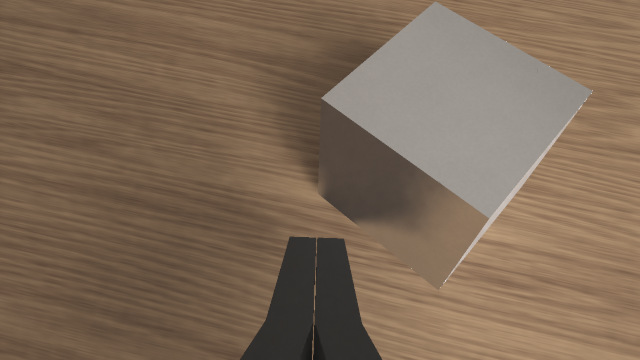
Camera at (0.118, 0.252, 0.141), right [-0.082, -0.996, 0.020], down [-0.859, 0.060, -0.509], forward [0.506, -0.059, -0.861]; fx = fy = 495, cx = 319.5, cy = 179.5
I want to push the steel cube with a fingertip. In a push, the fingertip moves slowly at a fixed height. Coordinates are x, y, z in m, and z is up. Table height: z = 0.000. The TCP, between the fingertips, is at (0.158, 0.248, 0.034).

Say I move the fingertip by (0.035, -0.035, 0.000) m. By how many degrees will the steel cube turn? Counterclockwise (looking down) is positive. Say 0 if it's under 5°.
0
